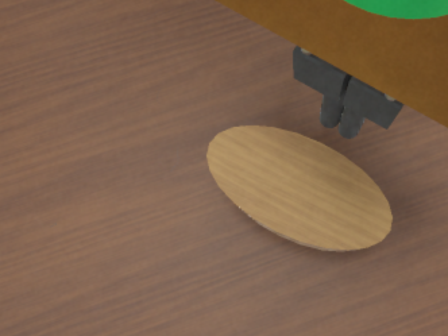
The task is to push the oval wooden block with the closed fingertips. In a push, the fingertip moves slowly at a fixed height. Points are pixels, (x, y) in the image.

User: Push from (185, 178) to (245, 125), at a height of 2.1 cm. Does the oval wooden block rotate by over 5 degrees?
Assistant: Yes
